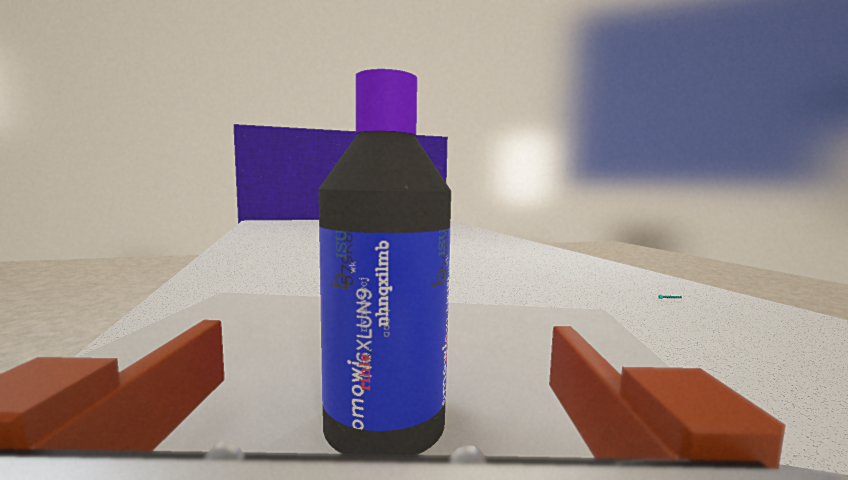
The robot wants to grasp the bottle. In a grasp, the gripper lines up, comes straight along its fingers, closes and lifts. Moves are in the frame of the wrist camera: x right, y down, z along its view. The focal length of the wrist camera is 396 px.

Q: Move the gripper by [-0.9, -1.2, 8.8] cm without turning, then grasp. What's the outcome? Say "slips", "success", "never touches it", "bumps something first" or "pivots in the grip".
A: success

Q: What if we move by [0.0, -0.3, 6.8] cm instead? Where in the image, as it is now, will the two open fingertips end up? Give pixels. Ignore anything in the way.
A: [296, 302] and [504, 306]

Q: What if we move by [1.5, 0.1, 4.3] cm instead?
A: [312, 323] and [552, 327]

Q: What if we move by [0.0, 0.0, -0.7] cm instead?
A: [212, 356] and [557, 361]

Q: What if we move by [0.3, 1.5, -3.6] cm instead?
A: [156, 465] and [616, 472]
